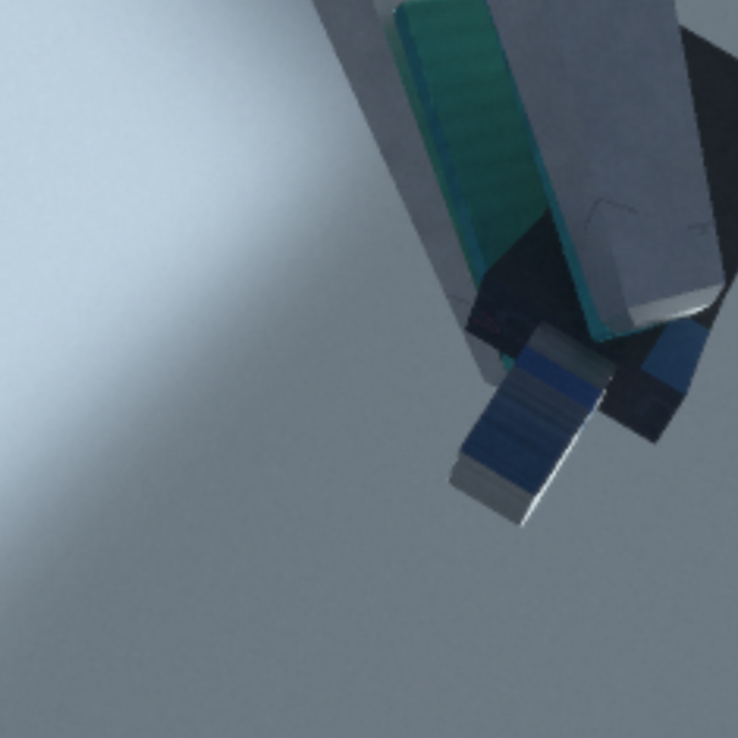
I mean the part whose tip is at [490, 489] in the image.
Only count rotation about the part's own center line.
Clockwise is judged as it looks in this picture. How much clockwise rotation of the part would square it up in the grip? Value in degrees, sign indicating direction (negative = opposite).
19
